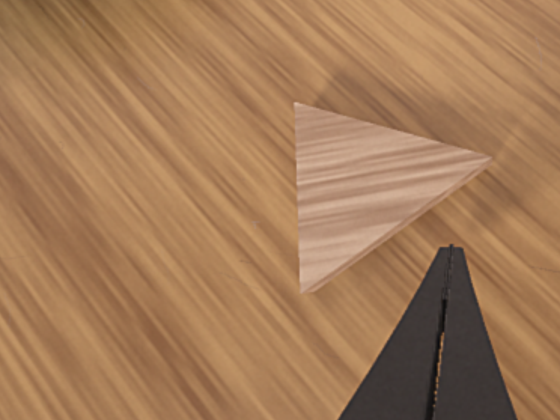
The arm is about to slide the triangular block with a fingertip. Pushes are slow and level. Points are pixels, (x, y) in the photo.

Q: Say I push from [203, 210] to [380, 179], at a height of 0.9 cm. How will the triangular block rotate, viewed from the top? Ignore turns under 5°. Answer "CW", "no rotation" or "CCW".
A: no rotation
